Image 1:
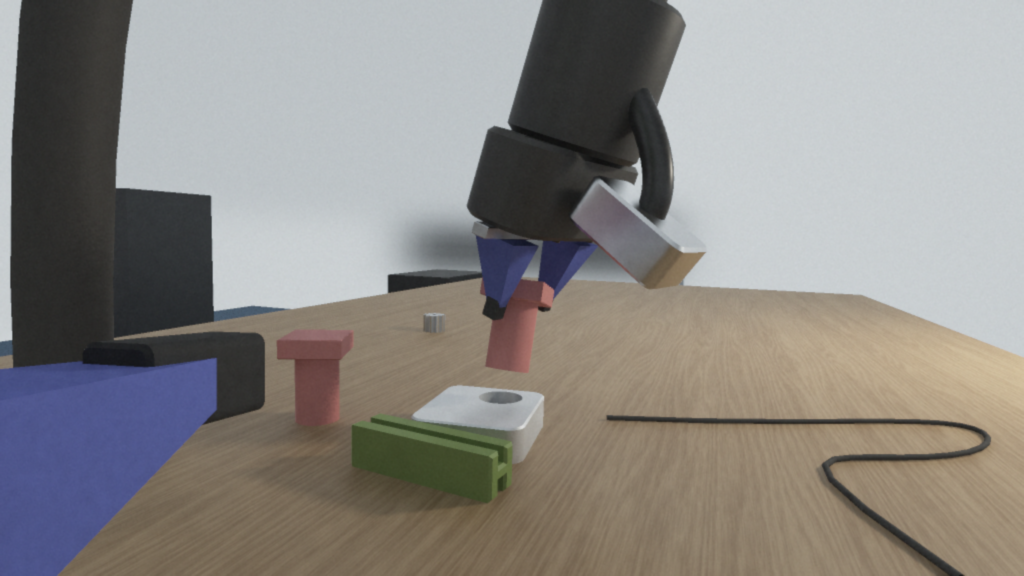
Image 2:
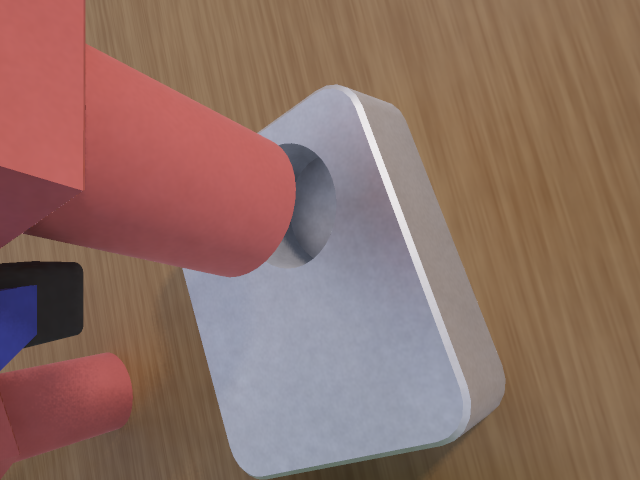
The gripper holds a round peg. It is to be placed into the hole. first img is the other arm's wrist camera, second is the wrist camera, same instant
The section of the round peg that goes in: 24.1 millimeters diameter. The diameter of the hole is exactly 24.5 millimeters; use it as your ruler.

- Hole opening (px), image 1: (500, 397)
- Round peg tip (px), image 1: (506, 369)
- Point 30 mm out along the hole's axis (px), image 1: (502, 344)
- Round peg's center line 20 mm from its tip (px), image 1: (512, 333)
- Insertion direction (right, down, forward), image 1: [-0.03, 1.00, 0.09]
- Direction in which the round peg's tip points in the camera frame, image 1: [-0.15, 0.98, -0.09]
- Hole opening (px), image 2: (285, 206)
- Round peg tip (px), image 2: (239, 205)
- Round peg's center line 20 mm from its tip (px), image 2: (137, 169)
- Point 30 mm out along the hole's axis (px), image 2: (156, 199)
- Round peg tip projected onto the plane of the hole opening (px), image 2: (301, 208)
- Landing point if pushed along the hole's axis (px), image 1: (505, 399)
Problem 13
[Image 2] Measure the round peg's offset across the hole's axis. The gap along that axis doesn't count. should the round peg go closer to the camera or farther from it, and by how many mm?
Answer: farther from the camera, 4.2 mm
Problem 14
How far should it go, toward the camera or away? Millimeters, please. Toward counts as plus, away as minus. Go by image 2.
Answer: -4.2 mm
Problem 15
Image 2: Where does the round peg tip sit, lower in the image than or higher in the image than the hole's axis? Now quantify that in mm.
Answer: 0.4 mm lower
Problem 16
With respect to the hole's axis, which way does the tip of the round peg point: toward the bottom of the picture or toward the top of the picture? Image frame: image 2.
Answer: Down
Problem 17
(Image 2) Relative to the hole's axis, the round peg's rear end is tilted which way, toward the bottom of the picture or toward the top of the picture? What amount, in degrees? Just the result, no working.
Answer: 13 deg up
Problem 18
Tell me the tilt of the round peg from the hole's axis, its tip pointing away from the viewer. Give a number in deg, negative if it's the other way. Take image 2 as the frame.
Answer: -1
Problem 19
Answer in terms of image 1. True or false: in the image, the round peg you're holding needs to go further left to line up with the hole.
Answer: True
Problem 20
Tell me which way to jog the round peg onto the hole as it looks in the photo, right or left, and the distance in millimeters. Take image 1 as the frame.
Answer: Left, 3.0 millimeters
